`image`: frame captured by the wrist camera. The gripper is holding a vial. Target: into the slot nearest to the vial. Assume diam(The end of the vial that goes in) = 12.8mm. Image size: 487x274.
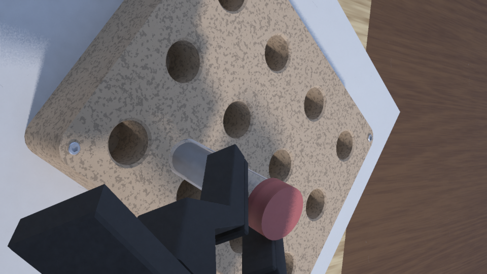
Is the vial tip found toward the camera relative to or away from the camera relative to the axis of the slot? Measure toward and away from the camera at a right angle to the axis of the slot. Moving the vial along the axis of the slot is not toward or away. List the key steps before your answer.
Tip at (183, 156), slot at (130, 143)
Gap along the axis ≈ 20.3 mm
Pushed straight in, it lands at (149, 147)
Its miss has a component of 19.8 px away from the camera
Scale that way ≈ 2.37 px/mm
Offset = 19.8 / 2.37 = 8.4 mm
Answer: away
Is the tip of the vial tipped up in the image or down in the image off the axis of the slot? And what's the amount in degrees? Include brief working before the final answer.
Tip at (183, 156)
30 mm back along its center line: (239, 188)
If it were straight, that would be at (245, 171)
The difference has a component of 18.4 px down in the image
At about 3.42 px/mm, that's 18.4 / 3.42 = 5.4 mm
Its tail end leans asin(5.4 / 30) = 10° that way, so its tip points up in the image
Answer: 10° up
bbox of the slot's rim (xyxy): [109, 120, 149, 165]
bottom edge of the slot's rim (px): (124, 165)
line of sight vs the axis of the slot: 32°
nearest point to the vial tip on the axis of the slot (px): (163, 151)
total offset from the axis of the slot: 8.4 mm
